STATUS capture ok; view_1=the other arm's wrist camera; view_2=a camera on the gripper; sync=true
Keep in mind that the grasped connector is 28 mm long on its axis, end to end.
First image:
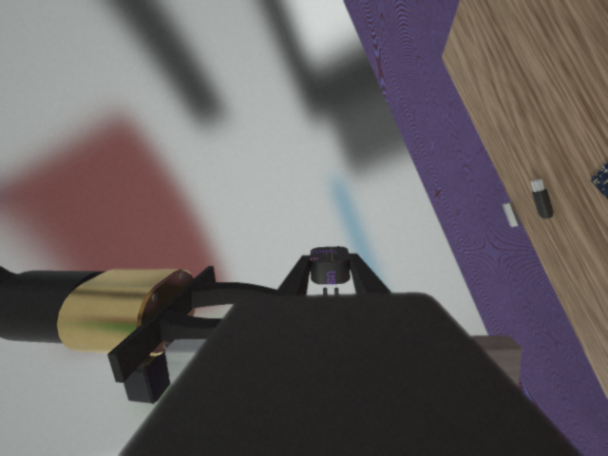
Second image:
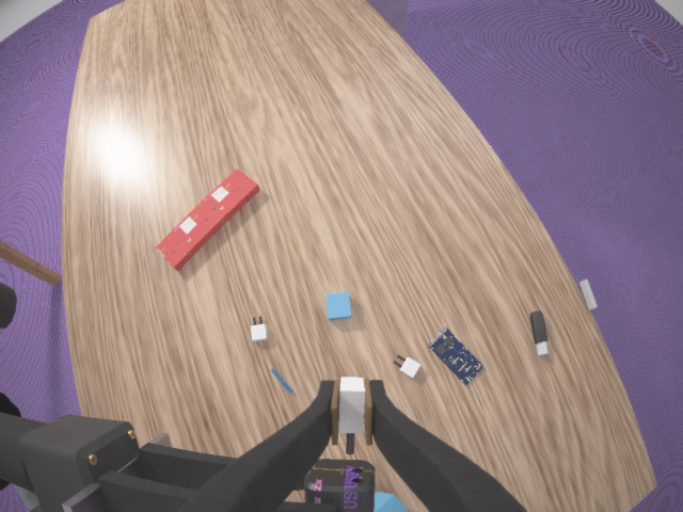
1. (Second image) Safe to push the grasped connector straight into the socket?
No. Swing the grasped connector's tail end 2° left, pivoting on its tip. Roll it 3° clockwise, as seen from its tail end. Shift the grasped connector 3 mm right and 2 mm to the near side. Then guide it straight in.
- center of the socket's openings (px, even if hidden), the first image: (327, 271)
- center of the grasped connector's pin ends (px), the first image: (330, 288)
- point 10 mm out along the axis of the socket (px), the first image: (328, 284)
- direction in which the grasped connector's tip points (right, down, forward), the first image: [-0.07, -0.95, -0.31]
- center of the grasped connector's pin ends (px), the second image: (350, 448)
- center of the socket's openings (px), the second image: (357, 474)
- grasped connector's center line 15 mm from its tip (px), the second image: (351, 415)
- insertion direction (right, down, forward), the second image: [0.01, 1.00, -0.04]
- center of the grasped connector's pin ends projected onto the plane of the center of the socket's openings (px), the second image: (350, 472)
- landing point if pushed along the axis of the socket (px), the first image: (330, 273)
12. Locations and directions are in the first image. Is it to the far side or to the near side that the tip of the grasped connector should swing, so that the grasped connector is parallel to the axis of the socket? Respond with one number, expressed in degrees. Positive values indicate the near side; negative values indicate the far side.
-2
